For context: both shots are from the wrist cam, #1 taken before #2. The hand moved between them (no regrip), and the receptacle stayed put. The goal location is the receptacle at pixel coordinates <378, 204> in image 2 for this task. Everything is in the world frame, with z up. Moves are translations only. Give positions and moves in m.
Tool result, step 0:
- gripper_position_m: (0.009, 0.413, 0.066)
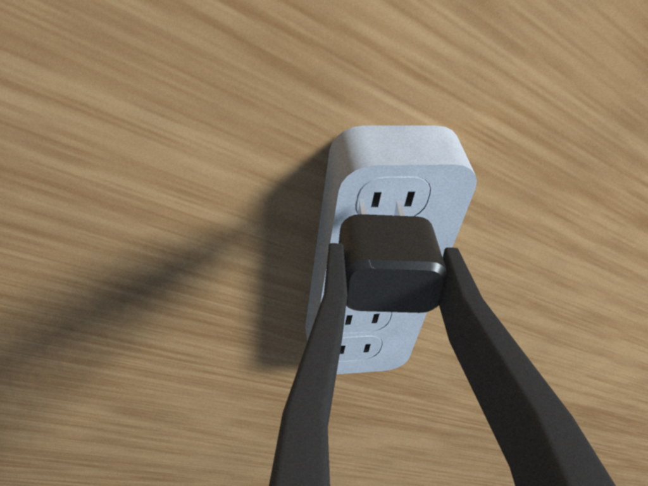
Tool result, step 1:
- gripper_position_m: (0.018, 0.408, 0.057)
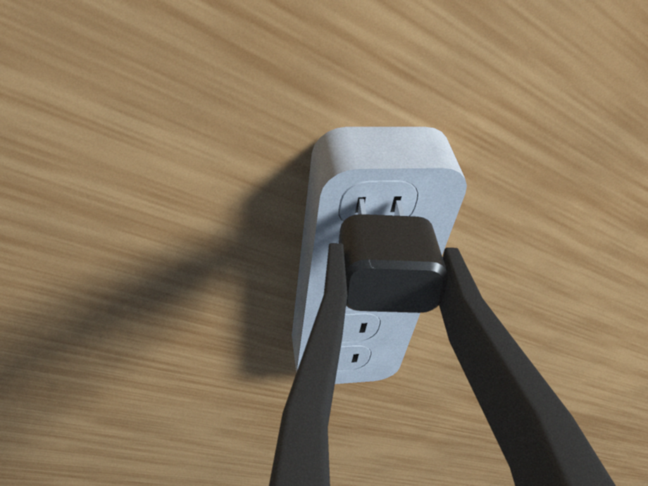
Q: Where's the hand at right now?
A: (0.018, 0.408, 0.057)

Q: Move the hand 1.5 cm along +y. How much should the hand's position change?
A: (0.000, 0.015, 0.000)
